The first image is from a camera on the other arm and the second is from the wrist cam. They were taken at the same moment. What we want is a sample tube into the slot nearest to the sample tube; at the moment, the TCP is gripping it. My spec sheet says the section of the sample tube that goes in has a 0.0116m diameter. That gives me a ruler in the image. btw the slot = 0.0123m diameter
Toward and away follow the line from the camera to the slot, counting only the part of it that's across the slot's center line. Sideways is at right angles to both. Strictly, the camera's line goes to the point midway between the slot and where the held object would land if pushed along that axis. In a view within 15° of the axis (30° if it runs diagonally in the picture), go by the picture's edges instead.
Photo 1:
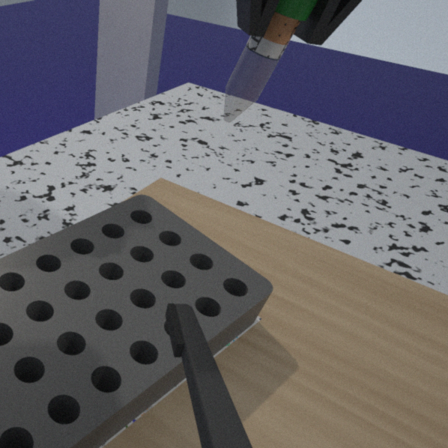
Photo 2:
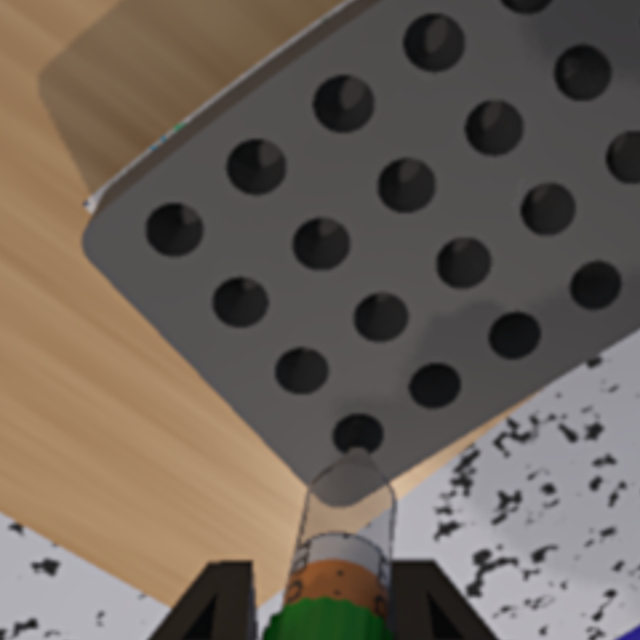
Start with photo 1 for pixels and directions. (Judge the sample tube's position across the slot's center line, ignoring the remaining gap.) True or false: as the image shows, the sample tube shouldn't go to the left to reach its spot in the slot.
True
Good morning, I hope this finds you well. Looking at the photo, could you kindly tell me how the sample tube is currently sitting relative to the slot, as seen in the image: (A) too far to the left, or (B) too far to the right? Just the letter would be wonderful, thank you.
A
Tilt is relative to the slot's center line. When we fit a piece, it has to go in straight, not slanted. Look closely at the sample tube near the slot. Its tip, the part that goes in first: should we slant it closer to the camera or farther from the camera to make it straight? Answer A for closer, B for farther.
B
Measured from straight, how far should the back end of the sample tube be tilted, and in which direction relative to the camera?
5°, toward the camera
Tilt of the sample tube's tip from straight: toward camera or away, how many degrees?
Toward, 5°
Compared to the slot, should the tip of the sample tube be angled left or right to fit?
Right.
